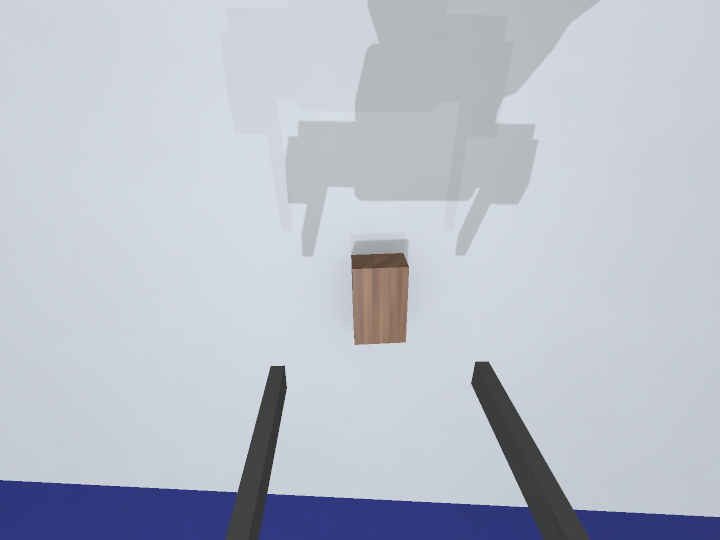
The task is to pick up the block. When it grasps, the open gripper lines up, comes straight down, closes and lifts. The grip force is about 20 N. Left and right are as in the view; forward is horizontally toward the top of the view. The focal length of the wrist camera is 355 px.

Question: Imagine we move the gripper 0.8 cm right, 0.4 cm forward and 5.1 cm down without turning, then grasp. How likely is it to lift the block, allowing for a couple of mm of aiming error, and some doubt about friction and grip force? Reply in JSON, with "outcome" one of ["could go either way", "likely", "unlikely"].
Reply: {"outcome": "likely"}

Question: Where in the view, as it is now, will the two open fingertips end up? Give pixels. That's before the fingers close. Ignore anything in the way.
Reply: [316, 293] and [454, 291]

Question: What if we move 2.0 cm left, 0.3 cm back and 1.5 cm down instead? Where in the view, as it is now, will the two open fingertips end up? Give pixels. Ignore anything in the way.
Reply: [239, 356] and [408, 352]

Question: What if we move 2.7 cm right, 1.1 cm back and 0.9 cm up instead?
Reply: [364, 415] and [551, 410]
